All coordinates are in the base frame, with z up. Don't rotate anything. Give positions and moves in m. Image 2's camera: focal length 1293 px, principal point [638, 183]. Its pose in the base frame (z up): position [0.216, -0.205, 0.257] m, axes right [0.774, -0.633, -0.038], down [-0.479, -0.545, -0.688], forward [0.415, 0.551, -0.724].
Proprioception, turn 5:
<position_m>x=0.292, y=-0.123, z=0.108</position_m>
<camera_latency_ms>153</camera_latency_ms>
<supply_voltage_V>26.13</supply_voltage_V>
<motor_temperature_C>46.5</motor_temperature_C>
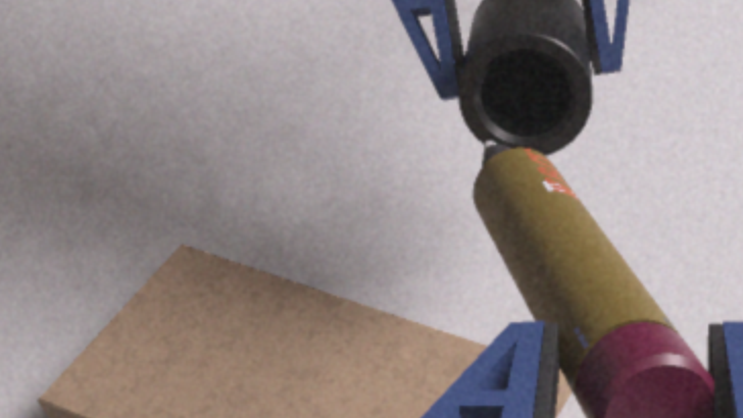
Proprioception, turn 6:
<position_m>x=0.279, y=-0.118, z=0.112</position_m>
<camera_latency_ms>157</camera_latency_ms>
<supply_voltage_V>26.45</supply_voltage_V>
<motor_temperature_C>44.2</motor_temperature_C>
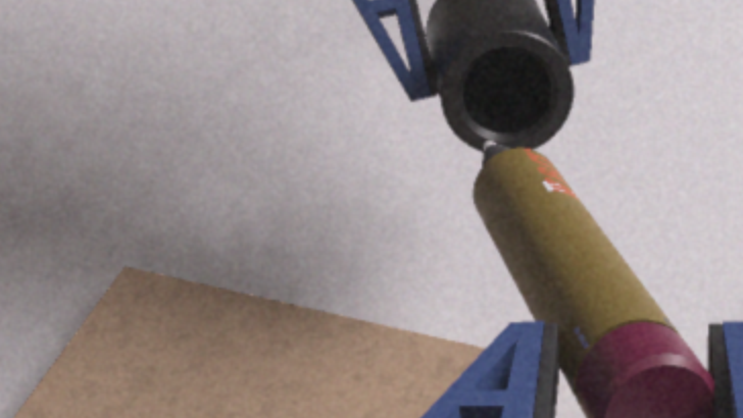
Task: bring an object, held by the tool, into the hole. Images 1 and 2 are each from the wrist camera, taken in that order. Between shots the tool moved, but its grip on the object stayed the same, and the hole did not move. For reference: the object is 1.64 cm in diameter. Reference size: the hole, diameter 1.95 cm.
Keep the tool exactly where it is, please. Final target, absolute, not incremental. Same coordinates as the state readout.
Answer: x=0.279, y=-0.118, z=0.112
